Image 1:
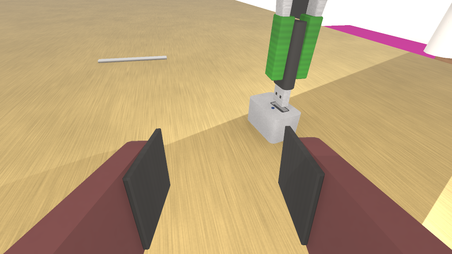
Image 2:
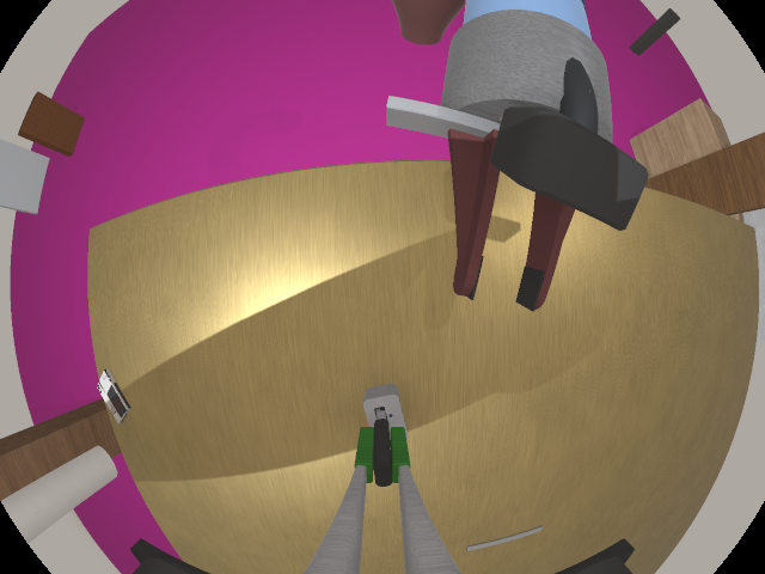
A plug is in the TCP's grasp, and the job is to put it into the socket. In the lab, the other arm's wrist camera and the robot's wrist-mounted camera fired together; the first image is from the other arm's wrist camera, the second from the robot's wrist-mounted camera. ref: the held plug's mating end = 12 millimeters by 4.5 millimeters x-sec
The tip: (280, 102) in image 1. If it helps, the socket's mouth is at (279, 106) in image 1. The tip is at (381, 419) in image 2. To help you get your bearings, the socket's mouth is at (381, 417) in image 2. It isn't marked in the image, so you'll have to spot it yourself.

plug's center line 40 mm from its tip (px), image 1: (291, 35)
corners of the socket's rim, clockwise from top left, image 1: (270, 102), (276, 101), (288, 110), (282, 112)
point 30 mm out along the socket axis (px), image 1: (289, 60)
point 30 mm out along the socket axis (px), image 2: (381, 445)
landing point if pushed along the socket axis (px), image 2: (381, 417)
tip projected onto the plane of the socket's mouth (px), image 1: (279, 106)
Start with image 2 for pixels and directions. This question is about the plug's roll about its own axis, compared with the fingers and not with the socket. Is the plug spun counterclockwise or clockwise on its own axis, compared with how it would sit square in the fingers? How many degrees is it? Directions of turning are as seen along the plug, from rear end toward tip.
counterclockwise, 4°
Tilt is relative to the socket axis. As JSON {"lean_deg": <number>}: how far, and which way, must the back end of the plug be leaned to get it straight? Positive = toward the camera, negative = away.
{"lean_deg": 3}
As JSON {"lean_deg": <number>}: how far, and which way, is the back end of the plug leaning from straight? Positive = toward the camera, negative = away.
{"lean_deg": -3}
